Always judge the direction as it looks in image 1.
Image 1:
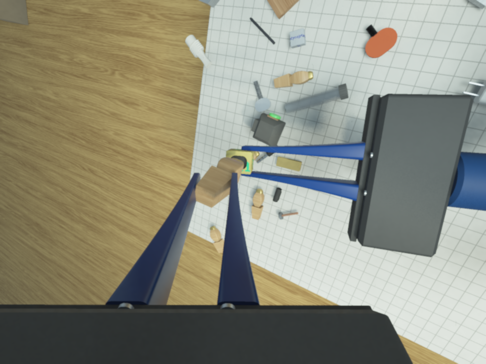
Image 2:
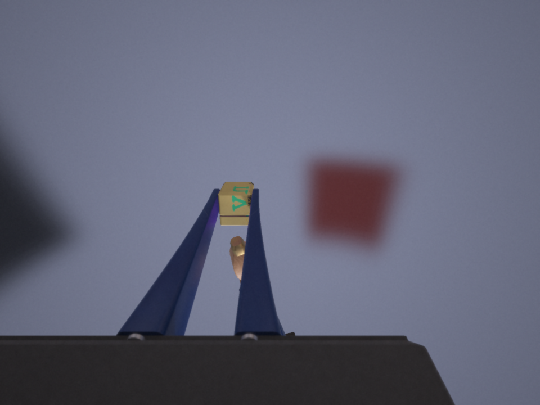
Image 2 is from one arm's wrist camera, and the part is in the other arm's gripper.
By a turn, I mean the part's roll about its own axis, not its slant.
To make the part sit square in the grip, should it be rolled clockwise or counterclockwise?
counterclockwise

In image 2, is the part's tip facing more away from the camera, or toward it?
toward

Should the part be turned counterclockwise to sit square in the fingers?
yes
